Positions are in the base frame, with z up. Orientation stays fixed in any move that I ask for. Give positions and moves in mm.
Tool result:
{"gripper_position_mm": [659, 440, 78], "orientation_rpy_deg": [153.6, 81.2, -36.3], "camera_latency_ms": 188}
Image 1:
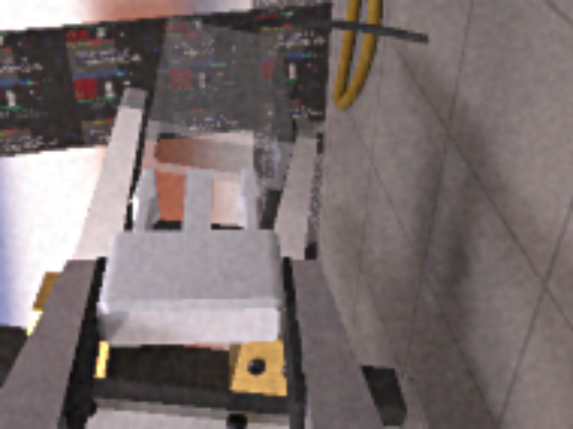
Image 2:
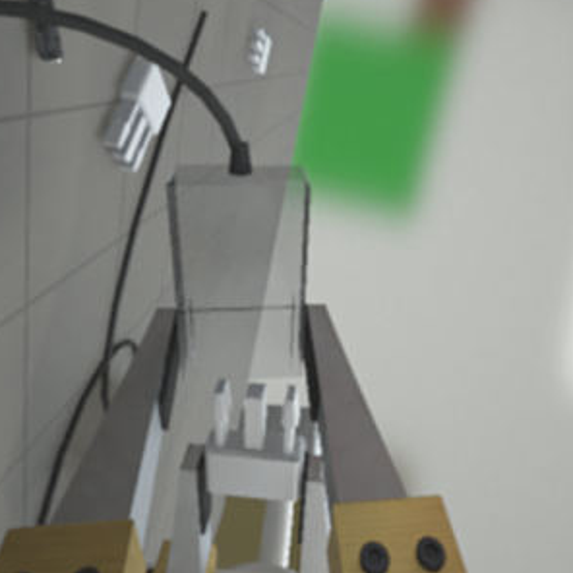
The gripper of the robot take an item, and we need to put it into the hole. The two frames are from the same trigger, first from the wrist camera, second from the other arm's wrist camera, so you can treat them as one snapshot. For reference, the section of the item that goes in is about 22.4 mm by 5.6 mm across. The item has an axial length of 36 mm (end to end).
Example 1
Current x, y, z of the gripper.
[659, 440, 78]

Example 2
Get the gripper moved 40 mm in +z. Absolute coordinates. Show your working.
Now at [659, 440, 78]
Move by [0, 0, 40]
x: 659 + 0 = 659
y: 440 + 0 = 440
z: 78 + 40 = 118
Answer: [659, 440, 118]
